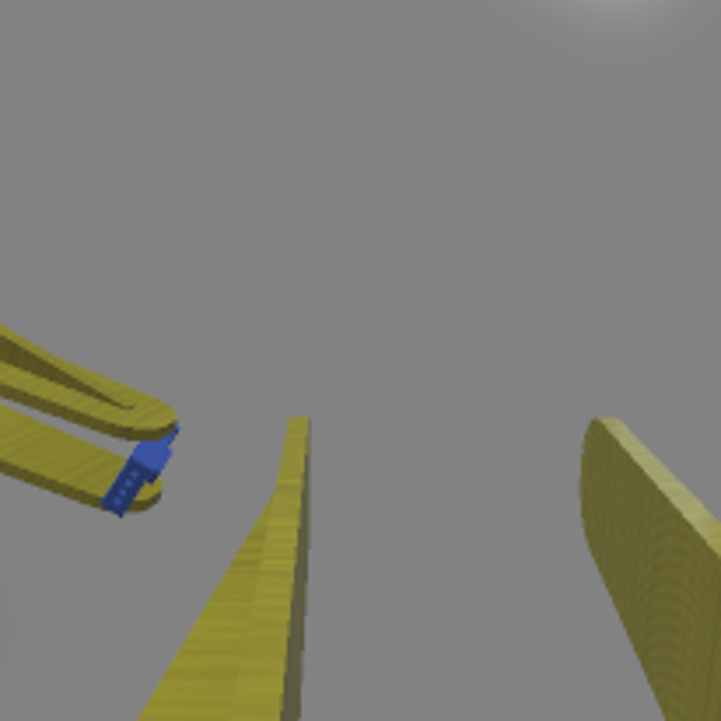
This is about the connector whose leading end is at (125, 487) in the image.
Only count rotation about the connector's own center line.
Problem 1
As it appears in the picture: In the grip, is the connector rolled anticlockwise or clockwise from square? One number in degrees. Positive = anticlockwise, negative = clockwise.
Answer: -20

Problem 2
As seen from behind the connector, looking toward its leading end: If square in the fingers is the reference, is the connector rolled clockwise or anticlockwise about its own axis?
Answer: anticlockwise
